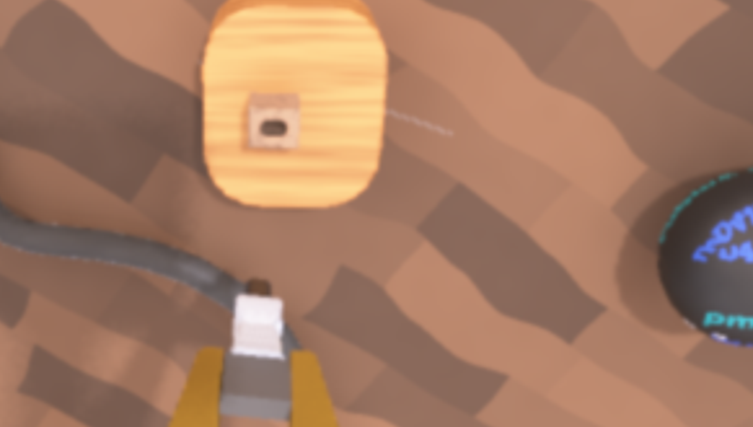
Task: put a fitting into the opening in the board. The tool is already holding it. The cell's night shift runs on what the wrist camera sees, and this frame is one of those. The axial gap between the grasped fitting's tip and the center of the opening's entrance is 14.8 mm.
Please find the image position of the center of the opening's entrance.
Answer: [274, 129]

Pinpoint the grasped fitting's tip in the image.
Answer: [258, 285]

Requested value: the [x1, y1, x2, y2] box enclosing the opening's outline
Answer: [260, 120, 287, 138]

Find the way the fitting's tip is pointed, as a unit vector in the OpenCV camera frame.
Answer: [0.04, -0.40, 0.92]

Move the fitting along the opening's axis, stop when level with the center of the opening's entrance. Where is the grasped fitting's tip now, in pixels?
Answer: [259, 245]

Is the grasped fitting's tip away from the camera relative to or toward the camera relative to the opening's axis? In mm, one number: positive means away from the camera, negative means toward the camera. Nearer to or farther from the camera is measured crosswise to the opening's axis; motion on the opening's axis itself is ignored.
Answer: 20.0

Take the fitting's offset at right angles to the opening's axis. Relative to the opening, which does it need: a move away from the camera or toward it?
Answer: toward

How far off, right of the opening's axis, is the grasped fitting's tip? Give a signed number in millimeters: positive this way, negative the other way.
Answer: -2.0

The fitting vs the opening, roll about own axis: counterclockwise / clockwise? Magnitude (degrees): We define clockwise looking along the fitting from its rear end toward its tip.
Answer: clockwise, 5 degrees

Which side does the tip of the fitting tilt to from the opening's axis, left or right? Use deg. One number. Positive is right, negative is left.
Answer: 0

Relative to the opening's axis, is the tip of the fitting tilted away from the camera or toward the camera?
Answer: away

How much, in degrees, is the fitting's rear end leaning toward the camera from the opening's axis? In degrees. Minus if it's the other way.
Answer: 5
